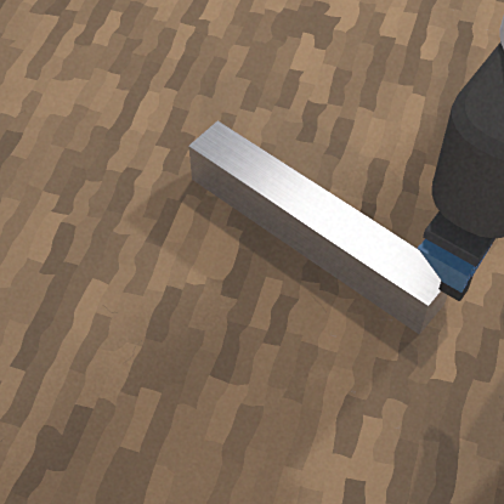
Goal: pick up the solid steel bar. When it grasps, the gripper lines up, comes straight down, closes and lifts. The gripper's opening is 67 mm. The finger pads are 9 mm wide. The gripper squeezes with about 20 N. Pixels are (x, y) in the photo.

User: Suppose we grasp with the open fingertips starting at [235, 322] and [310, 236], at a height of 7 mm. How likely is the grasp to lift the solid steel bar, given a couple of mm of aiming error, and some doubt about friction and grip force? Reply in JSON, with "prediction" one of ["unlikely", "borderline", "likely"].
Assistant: {"prediction": "unlikely"}
